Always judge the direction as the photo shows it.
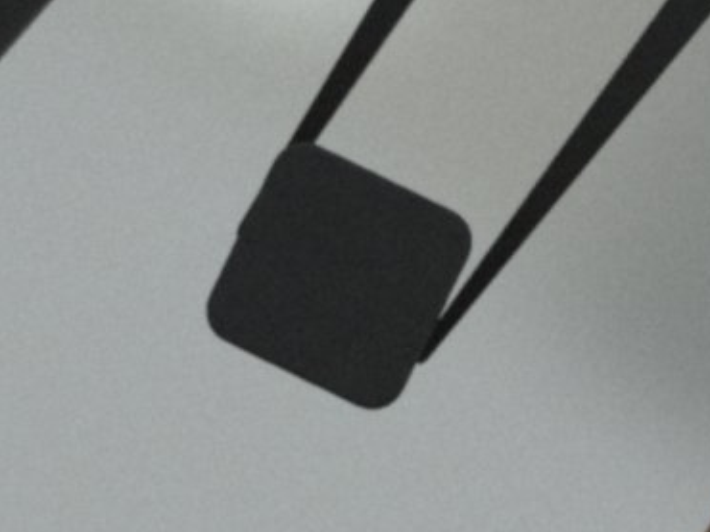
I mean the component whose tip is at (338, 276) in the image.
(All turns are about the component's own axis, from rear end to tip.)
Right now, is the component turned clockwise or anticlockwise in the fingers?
Anticlockwise

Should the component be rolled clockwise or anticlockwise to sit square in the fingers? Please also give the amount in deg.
9 degrees clockwise
